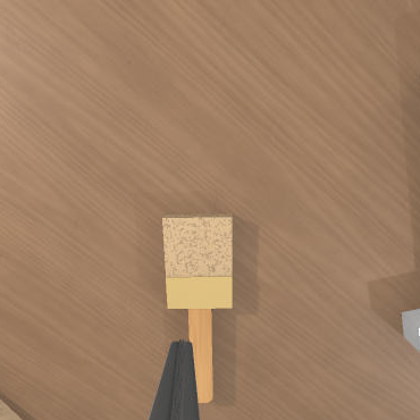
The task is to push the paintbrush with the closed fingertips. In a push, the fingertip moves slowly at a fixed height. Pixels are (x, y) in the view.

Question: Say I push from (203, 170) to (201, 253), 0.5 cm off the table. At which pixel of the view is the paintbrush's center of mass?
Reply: (199, 297)

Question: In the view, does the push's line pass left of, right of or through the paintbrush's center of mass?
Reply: Through it

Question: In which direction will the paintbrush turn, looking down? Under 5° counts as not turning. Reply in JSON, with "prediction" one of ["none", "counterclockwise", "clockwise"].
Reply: {"prediction": "none"}
